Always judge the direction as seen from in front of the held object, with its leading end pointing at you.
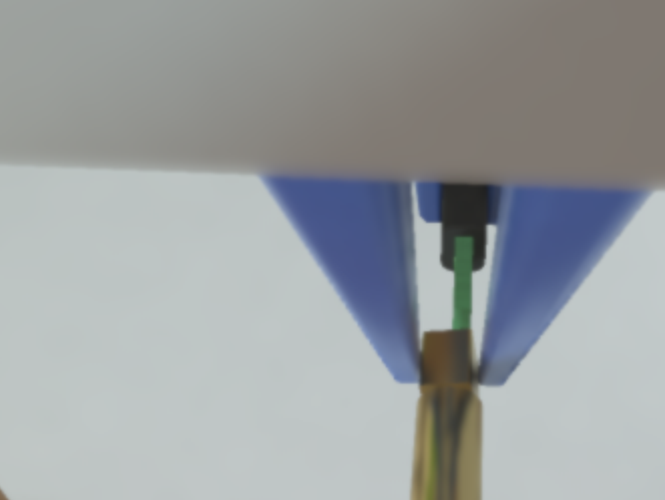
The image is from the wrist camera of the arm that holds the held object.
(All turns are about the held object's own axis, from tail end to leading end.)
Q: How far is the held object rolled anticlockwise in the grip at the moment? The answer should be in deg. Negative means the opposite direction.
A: -9
